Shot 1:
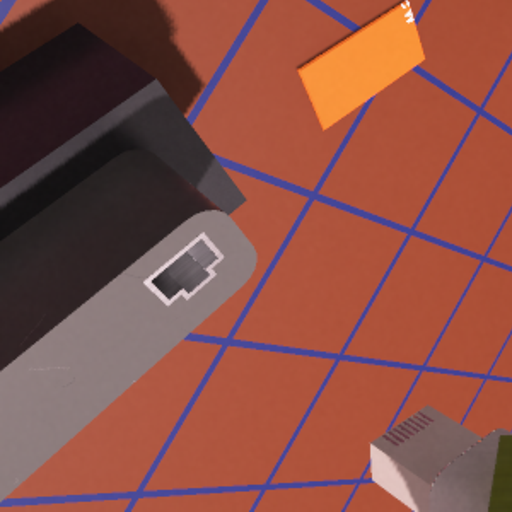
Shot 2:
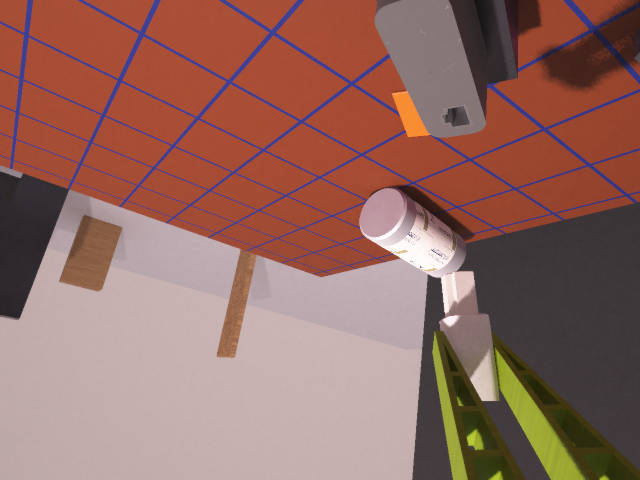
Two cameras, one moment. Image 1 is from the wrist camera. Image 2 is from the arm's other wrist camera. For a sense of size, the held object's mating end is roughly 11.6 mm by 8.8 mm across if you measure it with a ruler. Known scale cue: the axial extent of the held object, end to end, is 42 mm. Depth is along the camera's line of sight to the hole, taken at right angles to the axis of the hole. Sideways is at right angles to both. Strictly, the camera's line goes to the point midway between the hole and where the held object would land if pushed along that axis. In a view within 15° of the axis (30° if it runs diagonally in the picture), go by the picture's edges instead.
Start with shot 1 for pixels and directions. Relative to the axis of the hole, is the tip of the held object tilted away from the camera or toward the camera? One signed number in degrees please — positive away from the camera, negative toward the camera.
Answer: 8
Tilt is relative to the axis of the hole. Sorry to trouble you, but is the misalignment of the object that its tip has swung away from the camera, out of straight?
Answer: Yes
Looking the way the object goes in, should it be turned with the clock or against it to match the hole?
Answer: Against it
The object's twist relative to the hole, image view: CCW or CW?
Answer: CW
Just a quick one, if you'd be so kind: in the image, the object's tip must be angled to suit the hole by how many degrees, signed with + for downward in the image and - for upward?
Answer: -7°
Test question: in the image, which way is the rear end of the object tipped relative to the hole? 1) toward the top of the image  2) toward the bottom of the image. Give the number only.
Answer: 1
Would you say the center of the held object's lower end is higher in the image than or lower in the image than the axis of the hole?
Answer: Higher
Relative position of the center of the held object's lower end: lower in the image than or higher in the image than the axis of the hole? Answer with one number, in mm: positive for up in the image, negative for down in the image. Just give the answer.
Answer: 3.9
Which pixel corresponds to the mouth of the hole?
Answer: (185, 269)
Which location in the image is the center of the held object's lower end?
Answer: (399, 440)
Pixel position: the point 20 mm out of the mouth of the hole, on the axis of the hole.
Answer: (236, 318)
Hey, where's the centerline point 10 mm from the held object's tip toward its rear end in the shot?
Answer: (444, 470)
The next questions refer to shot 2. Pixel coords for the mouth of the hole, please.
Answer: (458, 116)
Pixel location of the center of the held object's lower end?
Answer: (458, 275)
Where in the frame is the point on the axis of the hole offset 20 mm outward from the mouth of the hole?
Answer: (455, 159)
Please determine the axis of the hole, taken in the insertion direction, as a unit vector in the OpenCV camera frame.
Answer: [0.15, -0.93, 0.34]
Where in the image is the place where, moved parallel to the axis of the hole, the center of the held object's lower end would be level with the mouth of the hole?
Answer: (466, 121)
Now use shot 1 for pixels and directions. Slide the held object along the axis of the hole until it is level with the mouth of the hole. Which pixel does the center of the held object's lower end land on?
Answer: (194, 249)
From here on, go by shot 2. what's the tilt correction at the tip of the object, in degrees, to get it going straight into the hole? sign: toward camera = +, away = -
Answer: -4°
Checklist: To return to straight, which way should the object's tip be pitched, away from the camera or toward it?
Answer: The tip should be pitched 4° away from the camera.
